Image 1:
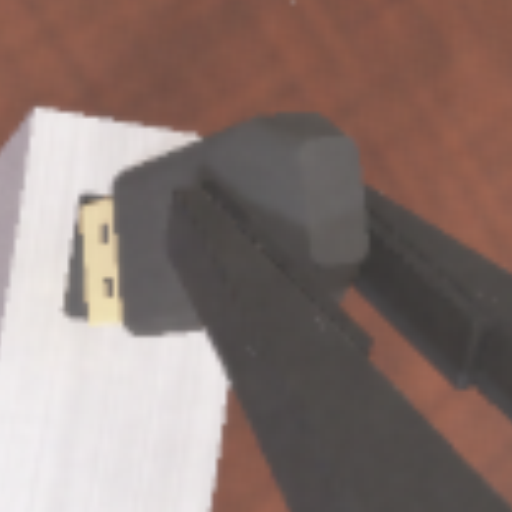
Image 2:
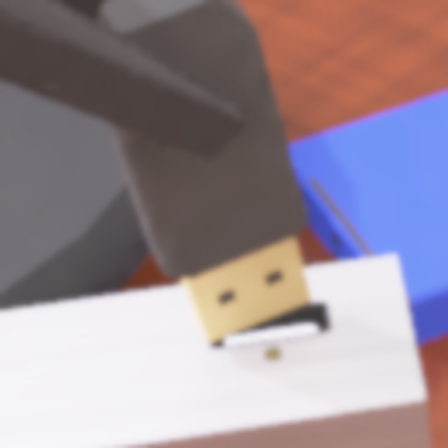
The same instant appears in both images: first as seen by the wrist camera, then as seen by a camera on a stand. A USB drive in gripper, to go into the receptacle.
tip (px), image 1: (104, 264)
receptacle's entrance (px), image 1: (97, 257)
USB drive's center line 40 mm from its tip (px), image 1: (307, 208)
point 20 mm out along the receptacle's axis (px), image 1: (157, 208)
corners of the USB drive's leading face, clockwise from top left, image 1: (79, 206), (120, 203), (129, 322), (87, 326)
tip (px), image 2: (253, 309)
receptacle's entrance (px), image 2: (269, 324)
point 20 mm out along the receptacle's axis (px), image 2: (244, 175)
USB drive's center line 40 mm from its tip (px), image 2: (166, 32)
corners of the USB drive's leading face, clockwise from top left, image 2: (193, 317), (298, 273), (313, 300), (208, 345)
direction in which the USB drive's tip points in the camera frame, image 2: [0.09, 0.65, 0.76]
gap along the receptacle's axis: 3 mm
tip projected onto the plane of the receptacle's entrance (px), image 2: (256, 327)
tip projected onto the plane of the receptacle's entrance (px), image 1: (97, 270)
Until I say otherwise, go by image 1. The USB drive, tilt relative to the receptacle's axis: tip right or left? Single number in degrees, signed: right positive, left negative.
-7
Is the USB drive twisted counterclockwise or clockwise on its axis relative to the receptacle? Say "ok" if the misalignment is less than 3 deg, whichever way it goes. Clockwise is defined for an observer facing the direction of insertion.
counterclockwise
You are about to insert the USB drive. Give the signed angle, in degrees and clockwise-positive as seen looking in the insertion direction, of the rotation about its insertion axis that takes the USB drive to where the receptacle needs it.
+15°
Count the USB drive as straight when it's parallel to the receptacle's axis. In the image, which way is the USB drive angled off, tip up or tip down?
Tip up
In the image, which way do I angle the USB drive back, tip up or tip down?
Tip down
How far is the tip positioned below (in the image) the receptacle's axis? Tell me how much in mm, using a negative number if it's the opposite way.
1
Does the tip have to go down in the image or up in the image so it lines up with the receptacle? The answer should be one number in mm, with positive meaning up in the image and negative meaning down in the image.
1
